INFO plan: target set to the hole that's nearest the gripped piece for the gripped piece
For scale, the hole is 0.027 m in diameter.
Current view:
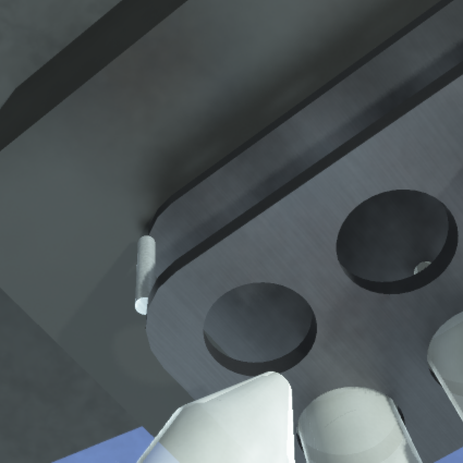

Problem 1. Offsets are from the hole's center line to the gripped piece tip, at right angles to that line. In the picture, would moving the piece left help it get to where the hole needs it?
Yes
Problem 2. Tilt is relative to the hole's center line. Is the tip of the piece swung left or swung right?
It's swung right.
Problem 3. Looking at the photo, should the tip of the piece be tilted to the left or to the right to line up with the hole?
To the left.
